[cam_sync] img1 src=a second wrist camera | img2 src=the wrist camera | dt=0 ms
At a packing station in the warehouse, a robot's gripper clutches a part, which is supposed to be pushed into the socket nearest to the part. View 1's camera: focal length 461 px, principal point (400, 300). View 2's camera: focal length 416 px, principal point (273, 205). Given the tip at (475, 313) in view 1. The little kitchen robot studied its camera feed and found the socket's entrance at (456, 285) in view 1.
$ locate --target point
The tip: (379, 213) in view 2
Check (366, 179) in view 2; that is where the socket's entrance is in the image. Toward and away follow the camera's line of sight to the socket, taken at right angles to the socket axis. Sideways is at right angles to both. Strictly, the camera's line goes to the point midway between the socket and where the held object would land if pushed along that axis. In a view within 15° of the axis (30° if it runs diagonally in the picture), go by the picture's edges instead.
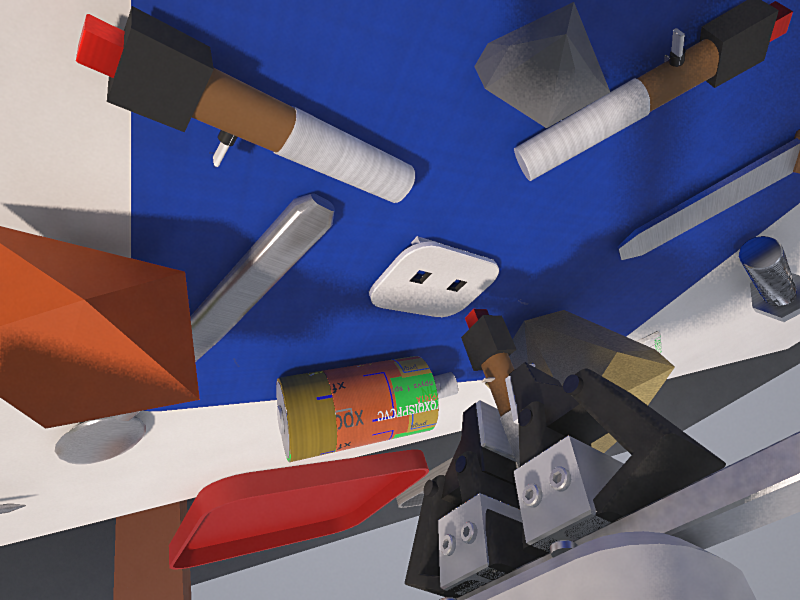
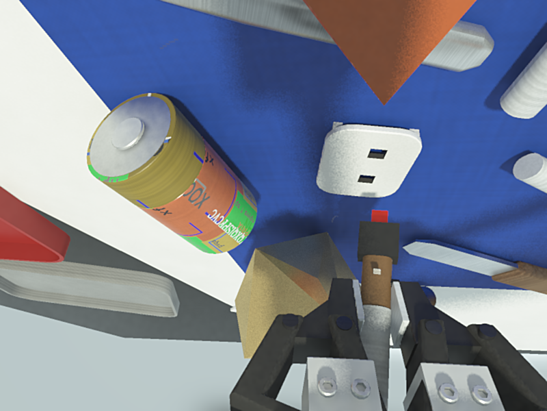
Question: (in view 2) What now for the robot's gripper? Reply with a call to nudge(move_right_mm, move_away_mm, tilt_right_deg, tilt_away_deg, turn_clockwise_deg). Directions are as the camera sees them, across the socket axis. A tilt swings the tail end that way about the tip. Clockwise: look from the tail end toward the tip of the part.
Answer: nudge(-4.8, 2.3, 3, 2, 12)
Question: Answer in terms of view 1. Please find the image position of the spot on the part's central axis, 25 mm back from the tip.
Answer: (503, 383)
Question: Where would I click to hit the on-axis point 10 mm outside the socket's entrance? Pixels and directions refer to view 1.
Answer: (467, 308)
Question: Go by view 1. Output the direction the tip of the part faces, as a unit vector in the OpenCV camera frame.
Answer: [-0.25, -0.82, 0.51]
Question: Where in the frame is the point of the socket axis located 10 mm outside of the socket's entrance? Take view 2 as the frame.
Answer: (366, 202)
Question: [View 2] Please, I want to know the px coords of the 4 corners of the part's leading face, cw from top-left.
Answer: (372, 209), (388, 210), (387, 217), (371, 216)
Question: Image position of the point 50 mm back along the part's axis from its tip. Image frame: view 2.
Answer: (372, 359)
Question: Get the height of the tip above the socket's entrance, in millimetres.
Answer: 16 mm
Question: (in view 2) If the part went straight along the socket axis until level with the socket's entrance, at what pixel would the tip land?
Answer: (379, 175)
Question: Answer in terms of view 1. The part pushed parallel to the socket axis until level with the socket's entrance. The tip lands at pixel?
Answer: (458, 276)
